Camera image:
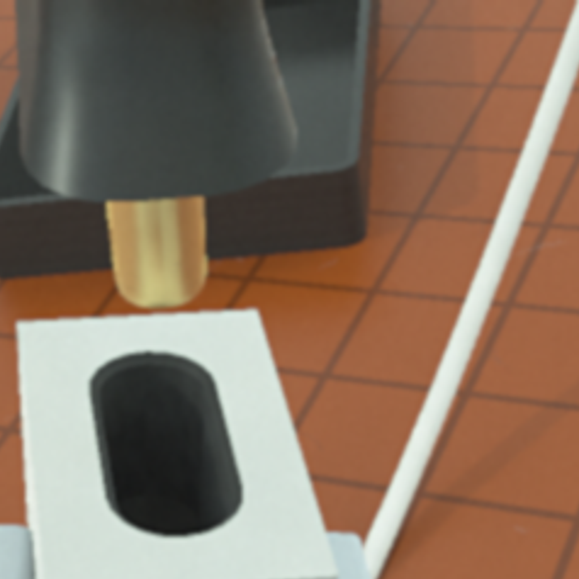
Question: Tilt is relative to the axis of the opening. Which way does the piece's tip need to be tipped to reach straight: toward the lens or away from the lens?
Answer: Toward the lens, by 2°.
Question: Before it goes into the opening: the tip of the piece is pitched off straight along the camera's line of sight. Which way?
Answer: Away from the lens
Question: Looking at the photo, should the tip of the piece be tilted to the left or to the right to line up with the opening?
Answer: To the left.
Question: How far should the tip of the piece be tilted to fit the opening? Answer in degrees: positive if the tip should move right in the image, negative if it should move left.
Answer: -4°
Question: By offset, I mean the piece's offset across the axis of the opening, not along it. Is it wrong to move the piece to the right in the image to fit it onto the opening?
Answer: No
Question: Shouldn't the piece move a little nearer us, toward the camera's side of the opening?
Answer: Yes
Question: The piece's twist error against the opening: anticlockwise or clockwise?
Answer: The twist error is clockwise.
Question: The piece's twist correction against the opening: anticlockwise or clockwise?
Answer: The twist correction is anticlockwise.
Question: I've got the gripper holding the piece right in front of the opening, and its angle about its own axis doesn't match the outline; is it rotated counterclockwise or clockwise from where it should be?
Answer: It's rotated 2° clockwise from where it should be.
